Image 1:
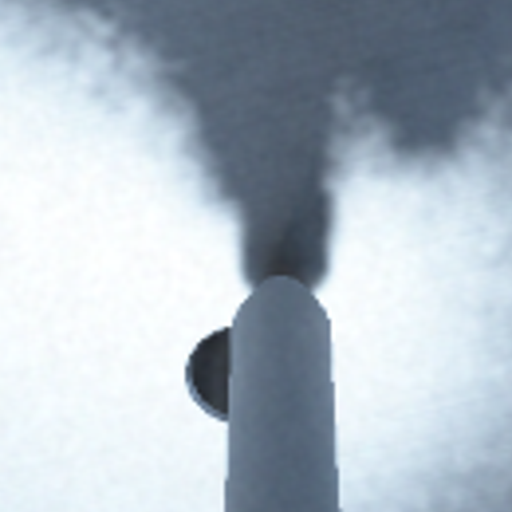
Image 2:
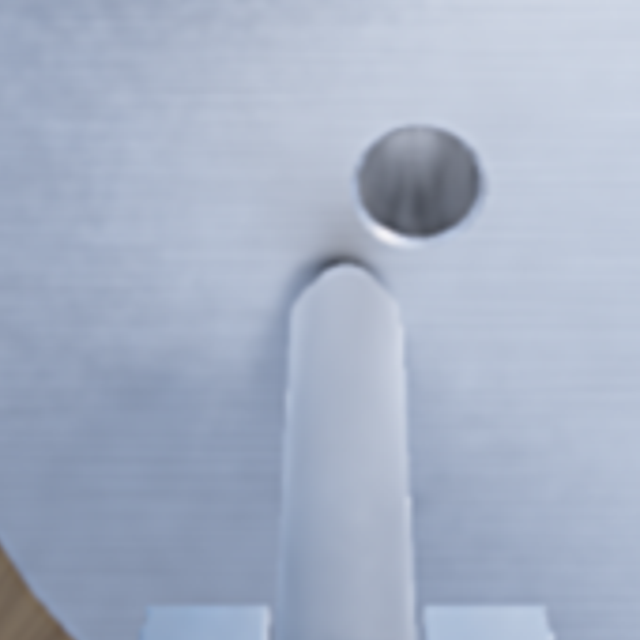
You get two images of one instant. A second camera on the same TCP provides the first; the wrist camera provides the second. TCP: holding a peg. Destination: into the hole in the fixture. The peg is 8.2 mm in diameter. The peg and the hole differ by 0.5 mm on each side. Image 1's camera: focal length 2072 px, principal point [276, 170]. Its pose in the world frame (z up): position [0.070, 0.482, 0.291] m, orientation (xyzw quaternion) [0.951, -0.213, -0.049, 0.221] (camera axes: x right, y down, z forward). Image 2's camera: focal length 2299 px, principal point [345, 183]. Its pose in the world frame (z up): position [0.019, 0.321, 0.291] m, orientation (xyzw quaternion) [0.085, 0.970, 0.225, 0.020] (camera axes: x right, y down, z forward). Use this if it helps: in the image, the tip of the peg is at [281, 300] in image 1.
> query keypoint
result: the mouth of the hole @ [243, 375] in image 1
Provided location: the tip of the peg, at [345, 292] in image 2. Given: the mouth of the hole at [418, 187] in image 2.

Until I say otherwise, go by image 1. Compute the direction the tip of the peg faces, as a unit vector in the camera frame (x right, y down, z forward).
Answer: [0.00, -0.44, 0.90]
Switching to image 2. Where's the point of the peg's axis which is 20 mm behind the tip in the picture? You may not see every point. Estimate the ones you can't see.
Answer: [345, 436]
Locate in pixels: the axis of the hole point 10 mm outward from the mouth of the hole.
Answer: [422, 250]
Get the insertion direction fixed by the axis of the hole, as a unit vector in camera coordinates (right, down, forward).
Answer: [0.00, -0.44, 0.90]
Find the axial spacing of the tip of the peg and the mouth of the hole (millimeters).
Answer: 2.2
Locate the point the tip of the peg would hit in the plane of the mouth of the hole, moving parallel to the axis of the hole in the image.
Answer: [345, 278]
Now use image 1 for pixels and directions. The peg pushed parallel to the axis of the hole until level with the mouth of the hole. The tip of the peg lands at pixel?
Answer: [281, 286]
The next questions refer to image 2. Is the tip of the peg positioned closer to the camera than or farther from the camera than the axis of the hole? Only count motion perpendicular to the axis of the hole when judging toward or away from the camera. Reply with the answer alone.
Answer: farther
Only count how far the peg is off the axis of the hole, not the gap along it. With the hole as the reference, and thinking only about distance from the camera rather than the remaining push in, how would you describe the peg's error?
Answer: Further from the camera than the target
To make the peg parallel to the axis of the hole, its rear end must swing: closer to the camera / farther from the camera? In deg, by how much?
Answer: 0.0 degrees
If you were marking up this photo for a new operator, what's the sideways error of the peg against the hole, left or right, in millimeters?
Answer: Left, 5.7 mm
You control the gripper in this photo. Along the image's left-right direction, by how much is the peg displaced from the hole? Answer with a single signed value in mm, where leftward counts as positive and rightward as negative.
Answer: +5.7 mm
